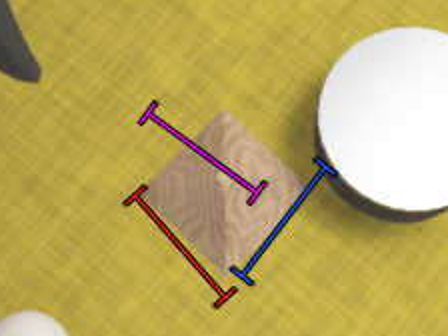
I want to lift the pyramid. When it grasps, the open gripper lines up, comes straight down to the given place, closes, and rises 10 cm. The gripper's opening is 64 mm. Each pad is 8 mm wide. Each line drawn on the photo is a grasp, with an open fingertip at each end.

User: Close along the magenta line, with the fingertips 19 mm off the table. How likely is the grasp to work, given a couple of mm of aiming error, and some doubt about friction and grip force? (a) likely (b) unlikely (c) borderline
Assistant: b
